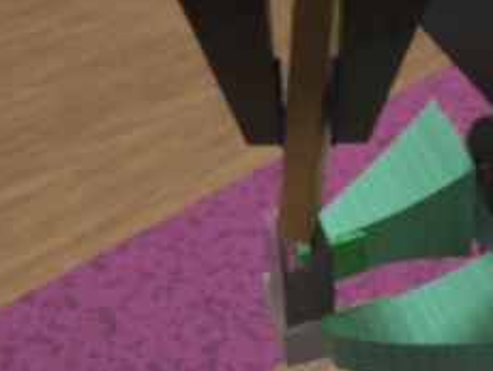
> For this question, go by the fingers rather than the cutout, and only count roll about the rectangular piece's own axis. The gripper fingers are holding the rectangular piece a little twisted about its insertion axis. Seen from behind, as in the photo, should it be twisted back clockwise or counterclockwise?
Counterclockwise

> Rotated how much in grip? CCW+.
-15.8°

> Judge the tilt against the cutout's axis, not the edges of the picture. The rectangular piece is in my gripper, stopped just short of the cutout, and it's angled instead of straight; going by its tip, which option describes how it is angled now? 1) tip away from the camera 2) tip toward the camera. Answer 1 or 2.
2

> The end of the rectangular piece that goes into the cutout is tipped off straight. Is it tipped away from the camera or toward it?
toward

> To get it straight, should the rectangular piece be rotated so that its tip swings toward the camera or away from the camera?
Away from the camera

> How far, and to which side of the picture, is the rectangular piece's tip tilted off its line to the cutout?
6.4° to the left

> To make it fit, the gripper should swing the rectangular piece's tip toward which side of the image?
Right

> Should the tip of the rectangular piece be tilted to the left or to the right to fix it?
The tip should be tilted to the right.

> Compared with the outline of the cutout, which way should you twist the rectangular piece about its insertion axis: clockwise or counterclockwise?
Twist it counterclockwise.

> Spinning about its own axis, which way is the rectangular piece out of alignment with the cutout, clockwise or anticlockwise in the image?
It's out clockwise.
